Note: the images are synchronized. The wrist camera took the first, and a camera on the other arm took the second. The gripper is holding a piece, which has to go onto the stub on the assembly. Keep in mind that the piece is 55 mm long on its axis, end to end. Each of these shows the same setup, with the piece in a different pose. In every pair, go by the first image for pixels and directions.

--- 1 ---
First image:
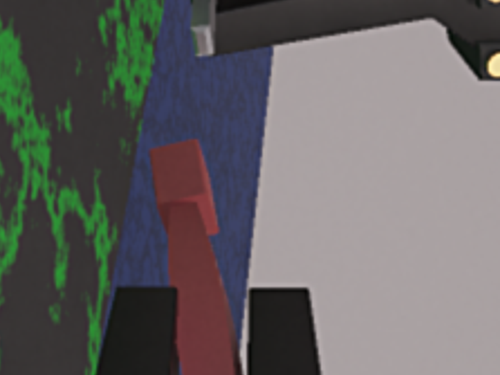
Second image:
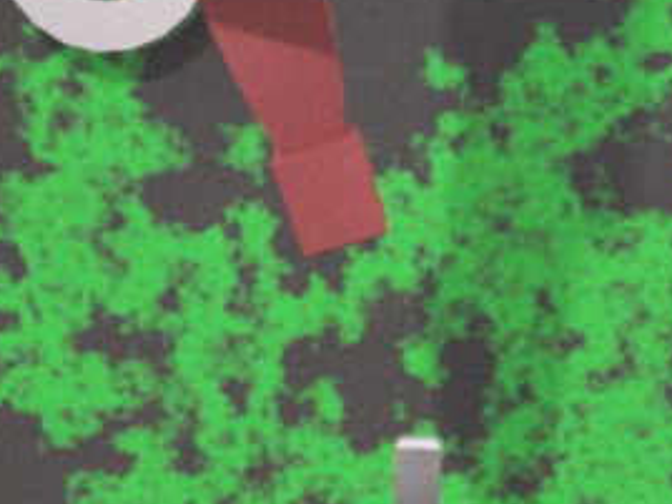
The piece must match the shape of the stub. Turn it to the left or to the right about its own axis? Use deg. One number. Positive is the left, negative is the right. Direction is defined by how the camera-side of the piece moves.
-3
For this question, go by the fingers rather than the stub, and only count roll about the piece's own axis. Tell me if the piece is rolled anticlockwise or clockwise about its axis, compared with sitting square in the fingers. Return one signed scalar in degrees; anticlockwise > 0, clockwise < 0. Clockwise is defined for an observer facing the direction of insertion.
10
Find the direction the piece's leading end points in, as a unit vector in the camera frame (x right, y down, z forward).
[-0.16, -0.77, 0.61]

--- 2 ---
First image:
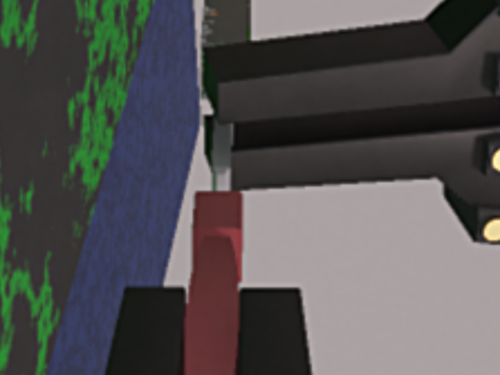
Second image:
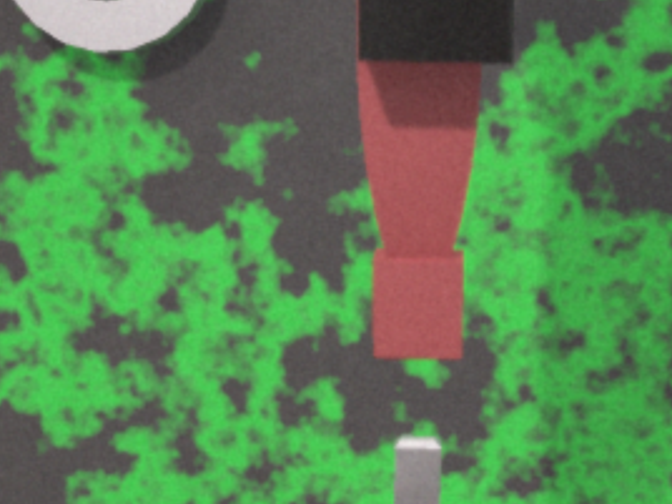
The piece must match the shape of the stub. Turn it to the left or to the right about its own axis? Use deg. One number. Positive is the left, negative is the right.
0
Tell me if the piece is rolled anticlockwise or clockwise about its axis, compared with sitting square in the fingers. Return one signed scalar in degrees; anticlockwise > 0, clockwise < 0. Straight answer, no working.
0
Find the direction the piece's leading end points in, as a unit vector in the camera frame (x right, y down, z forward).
[0.00, -0.53, 0.85]

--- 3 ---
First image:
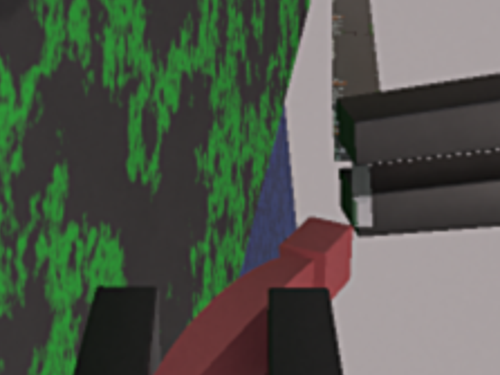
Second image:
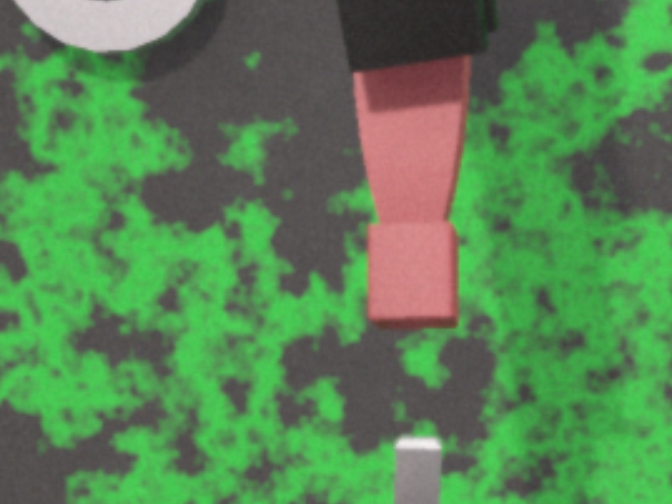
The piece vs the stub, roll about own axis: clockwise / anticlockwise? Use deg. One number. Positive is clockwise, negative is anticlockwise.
6
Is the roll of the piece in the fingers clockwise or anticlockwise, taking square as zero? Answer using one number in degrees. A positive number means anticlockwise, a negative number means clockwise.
-1
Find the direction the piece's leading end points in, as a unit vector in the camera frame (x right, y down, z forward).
[0.43, -0.39, 0.82]
